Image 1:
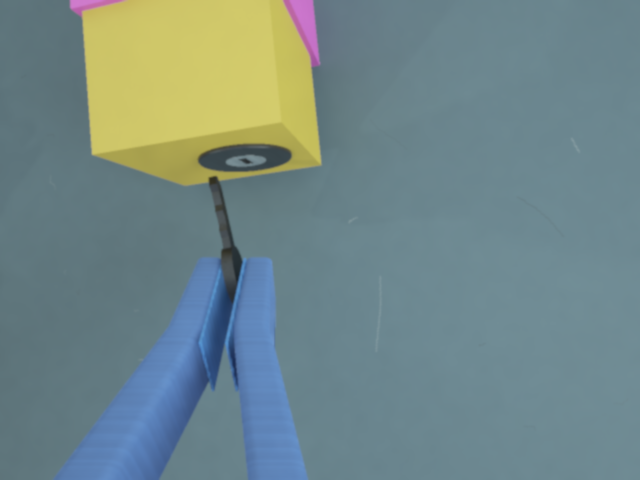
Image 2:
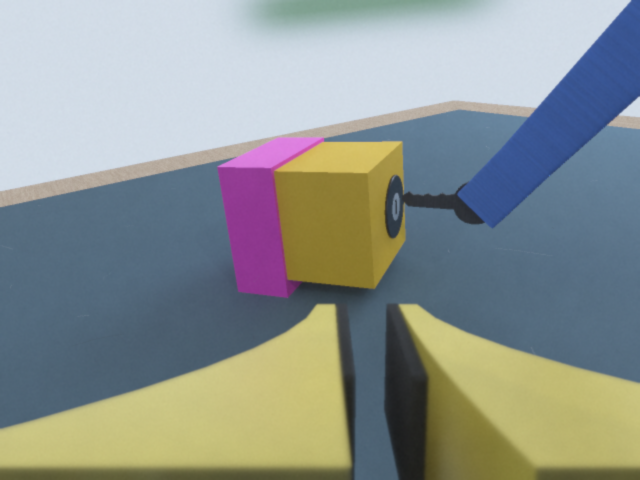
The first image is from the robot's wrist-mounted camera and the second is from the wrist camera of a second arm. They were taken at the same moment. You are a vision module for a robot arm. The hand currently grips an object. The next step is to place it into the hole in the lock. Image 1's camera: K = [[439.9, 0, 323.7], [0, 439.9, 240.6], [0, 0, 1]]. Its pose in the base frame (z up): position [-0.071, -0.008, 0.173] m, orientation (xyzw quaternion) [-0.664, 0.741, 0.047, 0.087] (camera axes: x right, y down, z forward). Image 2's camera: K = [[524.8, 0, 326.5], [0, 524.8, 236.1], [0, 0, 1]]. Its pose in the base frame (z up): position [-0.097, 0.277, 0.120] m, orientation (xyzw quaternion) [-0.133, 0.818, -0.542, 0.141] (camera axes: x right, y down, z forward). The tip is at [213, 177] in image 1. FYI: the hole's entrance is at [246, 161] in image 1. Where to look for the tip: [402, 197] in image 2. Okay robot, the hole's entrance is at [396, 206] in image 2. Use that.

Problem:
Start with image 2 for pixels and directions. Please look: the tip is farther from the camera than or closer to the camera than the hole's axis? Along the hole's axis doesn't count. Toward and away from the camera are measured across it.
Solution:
Closer
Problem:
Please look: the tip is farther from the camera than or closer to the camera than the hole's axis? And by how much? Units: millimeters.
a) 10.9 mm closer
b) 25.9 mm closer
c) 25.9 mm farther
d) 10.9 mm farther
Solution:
a
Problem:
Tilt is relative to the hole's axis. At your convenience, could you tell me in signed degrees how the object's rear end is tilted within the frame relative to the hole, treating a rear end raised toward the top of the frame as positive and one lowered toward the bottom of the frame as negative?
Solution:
-2°
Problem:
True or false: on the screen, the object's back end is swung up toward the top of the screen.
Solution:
False
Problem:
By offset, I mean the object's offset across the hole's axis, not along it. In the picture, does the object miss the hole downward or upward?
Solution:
It misses upward in the picture.
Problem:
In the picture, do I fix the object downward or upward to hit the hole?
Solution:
Fix it downward in the picture.
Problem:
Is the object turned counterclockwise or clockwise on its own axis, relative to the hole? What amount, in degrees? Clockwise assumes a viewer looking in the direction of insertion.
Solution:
Clockwise, 11 degrees
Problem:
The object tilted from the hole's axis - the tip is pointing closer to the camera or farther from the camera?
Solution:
Closer
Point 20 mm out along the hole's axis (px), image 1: [251, 220]
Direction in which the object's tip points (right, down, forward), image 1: [-0.23, -0.97, 0.02]
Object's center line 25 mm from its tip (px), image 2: [457, 201]
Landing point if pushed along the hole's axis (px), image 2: [390, 197]
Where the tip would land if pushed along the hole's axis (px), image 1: [211, 159]
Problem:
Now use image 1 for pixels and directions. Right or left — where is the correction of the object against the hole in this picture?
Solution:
Right
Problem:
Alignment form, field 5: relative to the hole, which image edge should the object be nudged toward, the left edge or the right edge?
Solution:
Right edge
